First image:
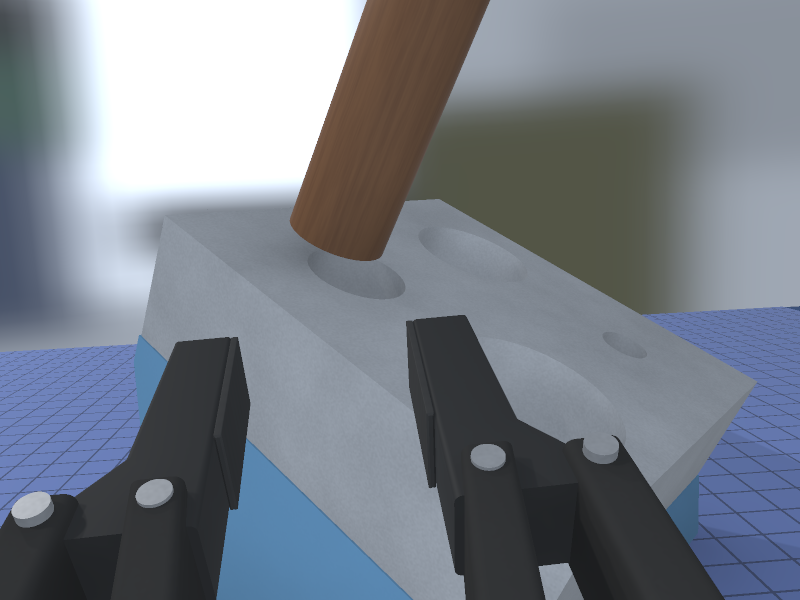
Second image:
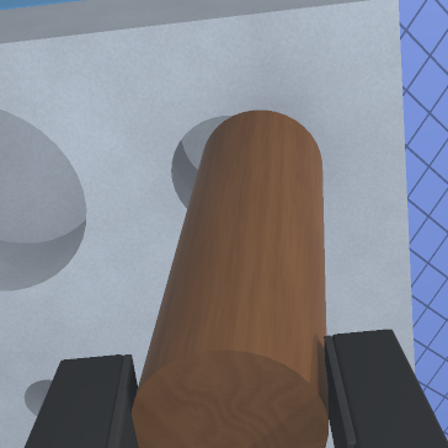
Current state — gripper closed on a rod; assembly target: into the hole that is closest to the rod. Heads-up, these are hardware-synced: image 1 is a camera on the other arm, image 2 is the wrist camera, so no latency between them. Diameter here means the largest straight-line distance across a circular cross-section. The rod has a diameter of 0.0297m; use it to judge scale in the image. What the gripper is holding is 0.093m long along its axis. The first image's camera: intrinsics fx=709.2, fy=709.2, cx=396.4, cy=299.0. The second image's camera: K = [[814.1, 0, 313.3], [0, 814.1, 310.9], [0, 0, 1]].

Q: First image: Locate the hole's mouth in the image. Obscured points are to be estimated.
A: (357, 272)

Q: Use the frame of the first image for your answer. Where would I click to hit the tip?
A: (337, 235)

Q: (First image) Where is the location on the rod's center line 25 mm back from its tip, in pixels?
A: (366, 159)

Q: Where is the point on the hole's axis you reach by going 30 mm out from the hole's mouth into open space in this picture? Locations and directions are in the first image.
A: (387, 181)

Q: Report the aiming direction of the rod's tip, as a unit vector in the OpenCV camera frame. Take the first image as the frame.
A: [-0.37, 0.83, 0.41]

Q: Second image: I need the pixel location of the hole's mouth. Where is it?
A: (232, 174)

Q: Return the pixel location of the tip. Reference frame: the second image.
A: (262, 168)

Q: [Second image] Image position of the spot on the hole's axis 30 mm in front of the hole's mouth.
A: (227, 225)

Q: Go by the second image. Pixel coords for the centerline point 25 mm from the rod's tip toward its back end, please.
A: (256, 215)

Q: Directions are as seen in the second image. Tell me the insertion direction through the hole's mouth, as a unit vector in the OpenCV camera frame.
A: [-0.05, -0.53, 0.85]

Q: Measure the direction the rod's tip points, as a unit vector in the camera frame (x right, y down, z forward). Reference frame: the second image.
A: [0.00, -0.56, 0.83]

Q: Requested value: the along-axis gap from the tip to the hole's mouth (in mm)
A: 9.0

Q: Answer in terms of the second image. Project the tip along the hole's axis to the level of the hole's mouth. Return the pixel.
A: (262, 154)

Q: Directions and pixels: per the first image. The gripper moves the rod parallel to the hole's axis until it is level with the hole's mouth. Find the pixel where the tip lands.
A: (329, 261)

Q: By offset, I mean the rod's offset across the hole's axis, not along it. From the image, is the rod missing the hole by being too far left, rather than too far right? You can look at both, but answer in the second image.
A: No

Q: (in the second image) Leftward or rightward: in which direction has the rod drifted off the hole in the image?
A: Rightward

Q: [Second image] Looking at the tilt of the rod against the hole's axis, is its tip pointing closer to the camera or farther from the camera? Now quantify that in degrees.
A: 3° closer

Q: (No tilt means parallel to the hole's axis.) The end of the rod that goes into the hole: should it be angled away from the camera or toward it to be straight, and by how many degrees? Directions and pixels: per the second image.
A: Away from the camera, 3°

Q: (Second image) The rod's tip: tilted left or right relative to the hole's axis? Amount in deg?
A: 3° right

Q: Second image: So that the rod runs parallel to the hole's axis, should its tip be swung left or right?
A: Left

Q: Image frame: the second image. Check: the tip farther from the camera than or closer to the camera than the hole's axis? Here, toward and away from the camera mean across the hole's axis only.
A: Closer

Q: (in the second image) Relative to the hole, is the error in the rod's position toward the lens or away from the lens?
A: Toward the lens
